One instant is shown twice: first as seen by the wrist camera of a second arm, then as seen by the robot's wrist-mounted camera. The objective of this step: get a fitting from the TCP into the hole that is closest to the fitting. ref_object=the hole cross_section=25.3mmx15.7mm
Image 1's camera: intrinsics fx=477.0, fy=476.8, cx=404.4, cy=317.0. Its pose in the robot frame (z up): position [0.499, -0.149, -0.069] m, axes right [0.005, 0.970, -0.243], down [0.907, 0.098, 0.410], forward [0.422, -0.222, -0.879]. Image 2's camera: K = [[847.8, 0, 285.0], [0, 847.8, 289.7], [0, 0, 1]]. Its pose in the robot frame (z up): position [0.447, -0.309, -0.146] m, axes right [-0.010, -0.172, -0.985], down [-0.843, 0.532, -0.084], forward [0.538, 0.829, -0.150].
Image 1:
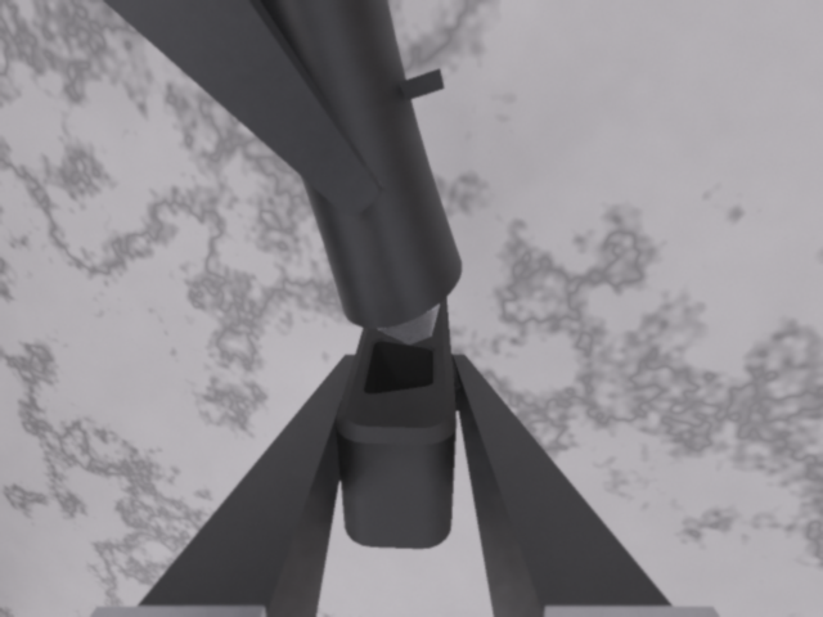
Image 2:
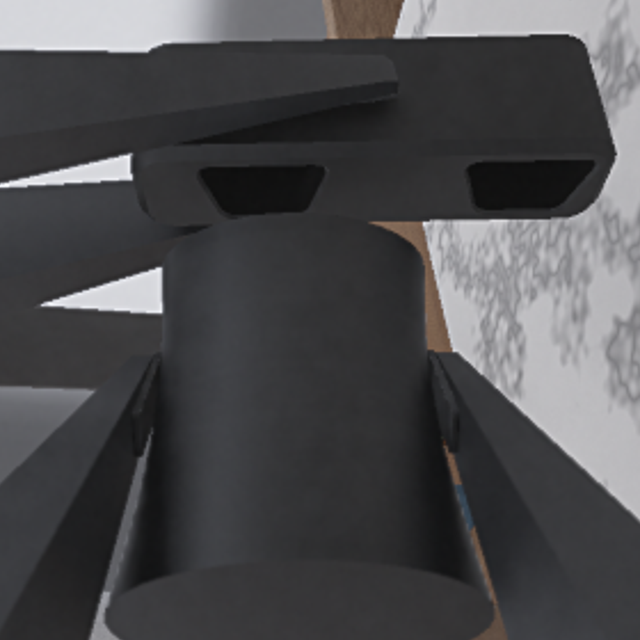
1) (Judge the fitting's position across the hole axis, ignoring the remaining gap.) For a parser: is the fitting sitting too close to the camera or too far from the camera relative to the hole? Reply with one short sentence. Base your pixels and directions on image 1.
It is too far from the camera.
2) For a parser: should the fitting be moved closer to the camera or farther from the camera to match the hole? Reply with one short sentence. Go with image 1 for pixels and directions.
It should be moved closer to the camera.
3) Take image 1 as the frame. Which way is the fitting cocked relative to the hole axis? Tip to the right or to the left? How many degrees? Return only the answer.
Right, 16 deg
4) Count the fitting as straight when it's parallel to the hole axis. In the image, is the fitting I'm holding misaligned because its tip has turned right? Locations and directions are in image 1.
Yes
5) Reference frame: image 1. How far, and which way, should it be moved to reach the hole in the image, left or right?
4.6 mm left
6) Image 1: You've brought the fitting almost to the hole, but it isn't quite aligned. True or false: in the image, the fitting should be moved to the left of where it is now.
True
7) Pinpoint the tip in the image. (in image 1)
(419, 332)
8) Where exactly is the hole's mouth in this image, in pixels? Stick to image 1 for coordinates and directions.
(401, 363)
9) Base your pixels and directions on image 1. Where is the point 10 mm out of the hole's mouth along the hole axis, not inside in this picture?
(400, 326)
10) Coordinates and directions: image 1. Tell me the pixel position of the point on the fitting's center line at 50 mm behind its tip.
(353, 125)
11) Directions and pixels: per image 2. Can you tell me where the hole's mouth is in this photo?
(264, 193)
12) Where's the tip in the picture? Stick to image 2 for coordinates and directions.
(291, 227)
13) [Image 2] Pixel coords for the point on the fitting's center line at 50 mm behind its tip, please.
(295, 413)
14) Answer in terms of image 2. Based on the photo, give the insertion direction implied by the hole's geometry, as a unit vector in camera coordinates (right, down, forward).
[-0.01, -0.84, 0.54]
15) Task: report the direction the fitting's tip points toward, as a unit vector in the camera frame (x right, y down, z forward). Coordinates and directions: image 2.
[-0.01, -0.66, 0.75]
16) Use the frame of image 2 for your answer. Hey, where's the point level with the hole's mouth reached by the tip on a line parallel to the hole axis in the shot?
(291, 206)
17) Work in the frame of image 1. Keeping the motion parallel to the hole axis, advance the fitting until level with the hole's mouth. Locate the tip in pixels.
(419, 352)
